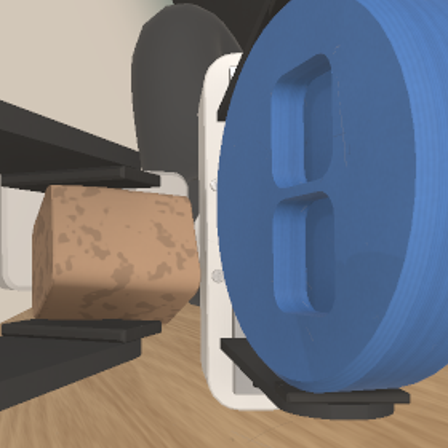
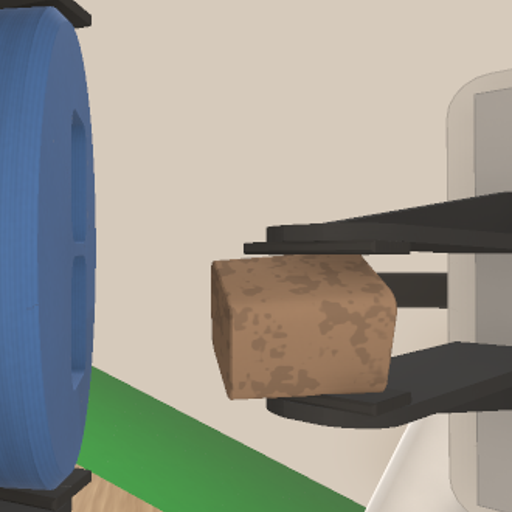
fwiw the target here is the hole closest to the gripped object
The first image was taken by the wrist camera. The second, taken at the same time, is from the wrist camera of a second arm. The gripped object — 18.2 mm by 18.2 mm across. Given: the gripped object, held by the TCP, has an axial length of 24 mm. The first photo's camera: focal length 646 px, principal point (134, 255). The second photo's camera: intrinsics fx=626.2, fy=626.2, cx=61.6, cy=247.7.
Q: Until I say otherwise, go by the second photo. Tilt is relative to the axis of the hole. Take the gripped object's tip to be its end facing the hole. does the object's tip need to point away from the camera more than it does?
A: yes

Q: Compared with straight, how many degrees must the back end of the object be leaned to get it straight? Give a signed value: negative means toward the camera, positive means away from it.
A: -3°

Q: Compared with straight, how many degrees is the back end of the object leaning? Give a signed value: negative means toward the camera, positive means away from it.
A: +3°

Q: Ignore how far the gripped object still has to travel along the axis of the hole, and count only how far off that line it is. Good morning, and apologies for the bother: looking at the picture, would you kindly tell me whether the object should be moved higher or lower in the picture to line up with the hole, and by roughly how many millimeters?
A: Higher, by 1 mm

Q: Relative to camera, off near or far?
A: Near

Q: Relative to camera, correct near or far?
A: Far

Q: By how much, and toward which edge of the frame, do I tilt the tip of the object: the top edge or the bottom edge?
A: 5° toward the top edge

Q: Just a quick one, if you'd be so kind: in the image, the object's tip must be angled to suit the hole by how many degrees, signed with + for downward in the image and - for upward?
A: -5°
